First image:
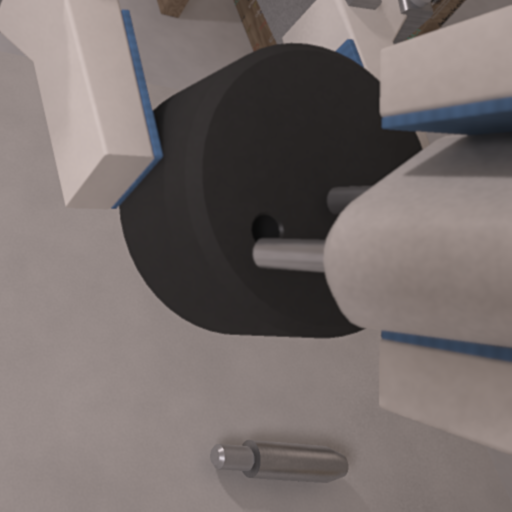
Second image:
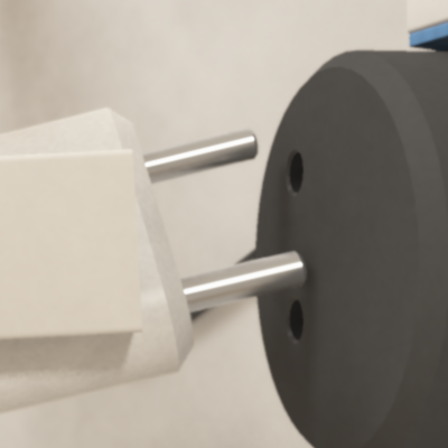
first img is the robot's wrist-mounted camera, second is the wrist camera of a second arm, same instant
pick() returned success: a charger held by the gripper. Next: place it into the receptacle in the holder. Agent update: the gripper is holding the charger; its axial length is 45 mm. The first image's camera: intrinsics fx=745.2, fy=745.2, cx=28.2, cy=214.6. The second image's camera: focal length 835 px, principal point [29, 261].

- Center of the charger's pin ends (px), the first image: [298, 226]
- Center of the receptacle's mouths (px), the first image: [317, 232]
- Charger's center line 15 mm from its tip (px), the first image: [390, 226]
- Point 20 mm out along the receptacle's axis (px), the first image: [419, 216]
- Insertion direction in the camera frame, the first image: [-0.33, 0.13, 0.94]
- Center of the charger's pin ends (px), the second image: [277, 202]
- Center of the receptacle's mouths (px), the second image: [294, 246]
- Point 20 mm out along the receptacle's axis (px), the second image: [140, 246]
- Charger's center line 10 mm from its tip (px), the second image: [200, 220]
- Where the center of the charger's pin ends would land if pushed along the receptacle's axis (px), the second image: [295, 202]
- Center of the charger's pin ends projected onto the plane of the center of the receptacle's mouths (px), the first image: [288, 227]
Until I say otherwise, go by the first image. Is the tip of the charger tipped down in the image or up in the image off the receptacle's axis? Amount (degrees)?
Up, 8 degrees
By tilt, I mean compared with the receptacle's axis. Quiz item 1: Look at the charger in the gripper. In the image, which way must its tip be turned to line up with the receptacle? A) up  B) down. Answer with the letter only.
B
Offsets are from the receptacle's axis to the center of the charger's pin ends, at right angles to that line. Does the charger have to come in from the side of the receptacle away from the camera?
No
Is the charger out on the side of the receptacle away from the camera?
No
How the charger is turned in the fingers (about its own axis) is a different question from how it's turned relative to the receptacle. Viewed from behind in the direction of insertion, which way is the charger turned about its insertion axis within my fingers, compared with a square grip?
Anticlockwise
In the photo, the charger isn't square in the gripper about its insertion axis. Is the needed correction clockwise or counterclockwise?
Clockwise
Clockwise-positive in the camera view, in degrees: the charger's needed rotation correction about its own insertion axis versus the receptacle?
27°
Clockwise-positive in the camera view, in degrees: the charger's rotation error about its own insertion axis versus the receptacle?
-27°
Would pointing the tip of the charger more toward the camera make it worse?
Yes
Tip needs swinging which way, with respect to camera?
Away from the camera.
